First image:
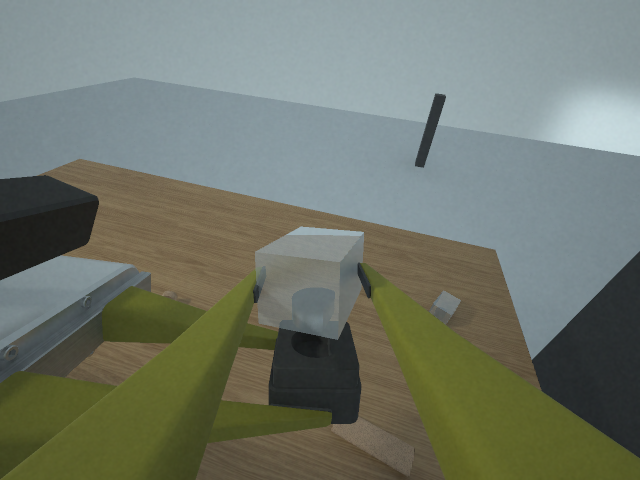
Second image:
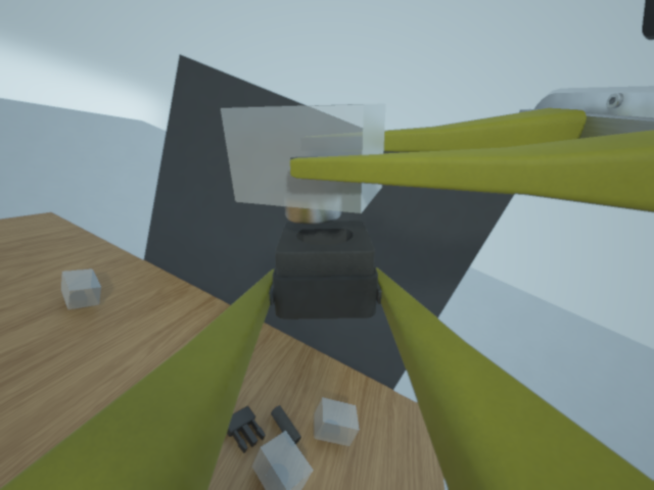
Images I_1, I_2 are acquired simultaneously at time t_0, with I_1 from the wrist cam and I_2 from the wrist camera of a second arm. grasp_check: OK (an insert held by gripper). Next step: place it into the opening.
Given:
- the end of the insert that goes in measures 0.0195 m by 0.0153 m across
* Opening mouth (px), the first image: (315,341)
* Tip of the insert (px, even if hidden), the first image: (316,320)
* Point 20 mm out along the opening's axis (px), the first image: (318,296)
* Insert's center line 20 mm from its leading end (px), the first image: (316,274)
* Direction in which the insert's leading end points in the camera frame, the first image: [-0.01, 0.96, 0.27]
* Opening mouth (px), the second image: (324,234)
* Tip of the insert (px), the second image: (313,214)
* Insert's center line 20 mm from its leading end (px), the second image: (310,154)
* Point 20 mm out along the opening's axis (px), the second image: (324,177)
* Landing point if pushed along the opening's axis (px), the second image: (314,234)
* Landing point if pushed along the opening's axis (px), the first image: (315,335)
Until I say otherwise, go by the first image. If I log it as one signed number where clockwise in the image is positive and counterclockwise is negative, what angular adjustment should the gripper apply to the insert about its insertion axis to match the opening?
-21°
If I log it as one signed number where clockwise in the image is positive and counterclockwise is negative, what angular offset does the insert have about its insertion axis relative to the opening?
21°
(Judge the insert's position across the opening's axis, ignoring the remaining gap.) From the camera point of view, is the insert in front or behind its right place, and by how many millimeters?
Behind, 3.7 mm
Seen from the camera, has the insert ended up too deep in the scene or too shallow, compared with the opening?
Too deep
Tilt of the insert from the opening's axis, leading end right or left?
Right
